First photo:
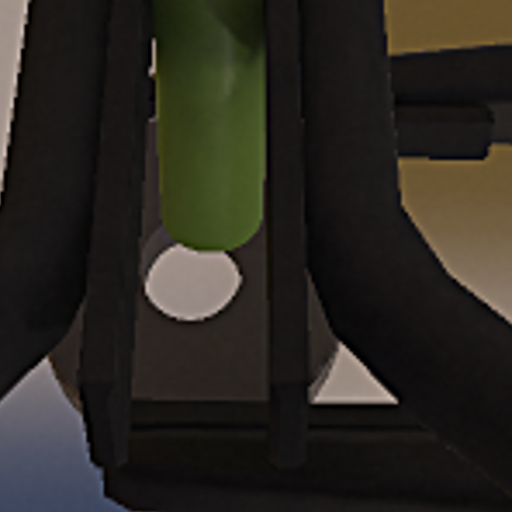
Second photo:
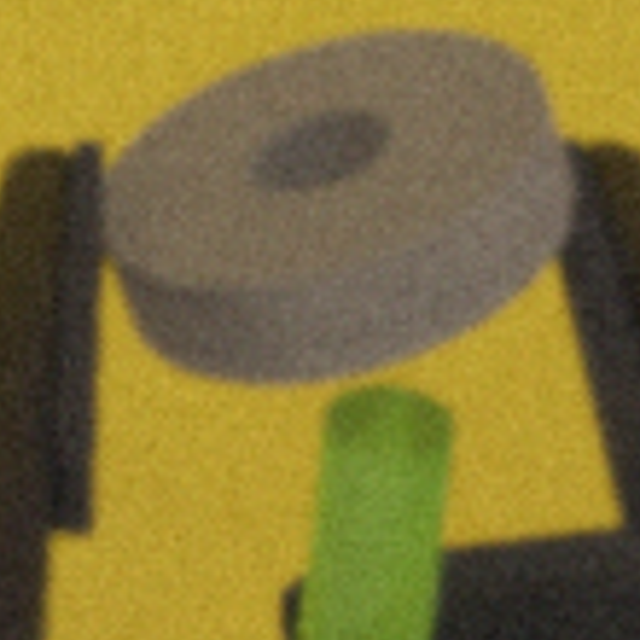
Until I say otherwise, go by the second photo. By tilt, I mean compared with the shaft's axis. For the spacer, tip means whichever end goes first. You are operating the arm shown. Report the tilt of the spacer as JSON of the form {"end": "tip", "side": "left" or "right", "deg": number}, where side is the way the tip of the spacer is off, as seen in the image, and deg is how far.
{"end": "tip", "side": "right", "deg": 20}
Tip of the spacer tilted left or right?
Right
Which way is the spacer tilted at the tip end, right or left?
Right
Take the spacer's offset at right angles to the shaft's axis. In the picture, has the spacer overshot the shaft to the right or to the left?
It has overshot to the left.
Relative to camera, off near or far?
Far
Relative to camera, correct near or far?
Near
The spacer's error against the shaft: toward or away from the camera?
Away
